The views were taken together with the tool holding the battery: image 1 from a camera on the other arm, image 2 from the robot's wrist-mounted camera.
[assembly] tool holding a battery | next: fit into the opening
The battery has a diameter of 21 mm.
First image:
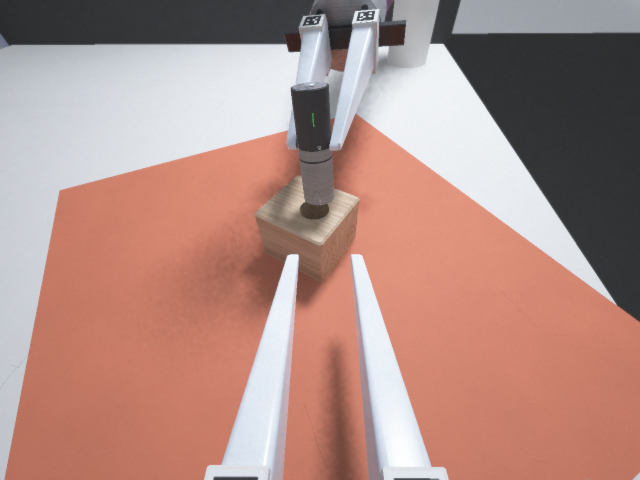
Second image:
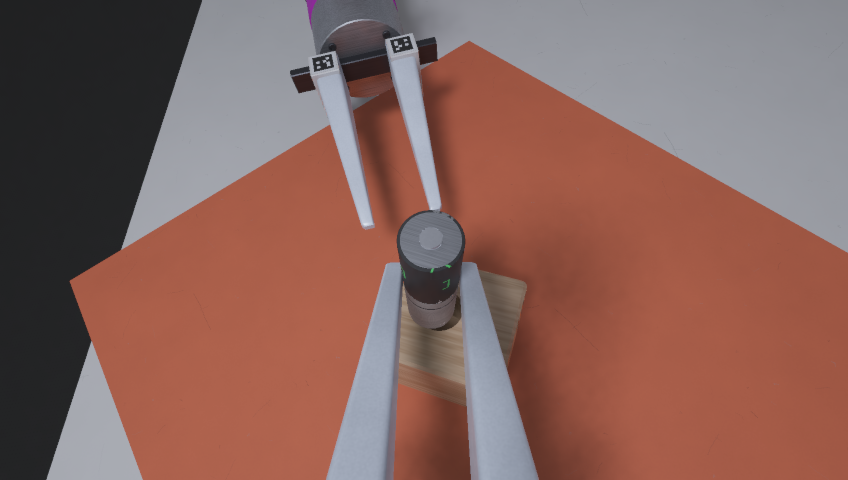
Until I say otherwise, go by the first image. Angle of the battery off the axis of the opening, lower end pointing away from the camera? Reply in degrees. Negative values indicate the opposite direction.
-9
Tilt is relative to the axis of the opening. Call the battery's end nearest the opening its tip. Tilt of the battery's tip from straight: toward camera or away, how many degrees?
Toward, 9°
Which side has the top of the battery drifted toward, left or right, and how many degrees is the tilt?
Left, 2°
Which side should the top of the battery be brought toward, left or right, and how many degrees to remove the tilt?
Right, 2°
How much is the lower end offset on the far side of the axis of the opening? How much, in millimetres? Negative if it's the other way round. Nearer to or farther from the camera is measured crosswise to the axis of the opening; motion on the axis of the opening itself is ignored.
1.4
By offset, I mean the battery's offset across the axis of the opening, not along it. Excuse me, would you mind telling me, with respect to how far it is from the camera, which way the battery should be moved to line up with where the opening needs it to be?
Nearer the camera
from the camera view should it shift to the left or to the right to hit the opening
to the left
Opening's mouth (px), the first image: (314, 209)
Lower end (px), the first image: (319, 197)
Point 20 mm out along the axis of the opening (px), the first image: (313, 186)
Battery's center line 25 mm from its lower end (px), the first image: (316, 164)
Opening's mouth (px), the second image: (440, 309)
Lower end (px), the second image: (431, 305)
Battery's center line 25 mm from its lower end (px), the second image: (431, 287)
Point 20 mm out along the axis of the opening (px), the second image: (436, 289)
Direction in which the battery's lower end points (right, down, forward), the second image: [0.02, 0.43, 0.90]
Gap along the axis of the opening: 9.3 mm
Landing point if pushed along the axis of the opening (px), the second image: (433, 314)
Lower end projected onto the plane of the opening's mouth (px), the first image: (319, 207)
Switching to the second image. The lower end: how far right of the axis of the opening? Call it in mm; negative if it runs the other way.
-3.7
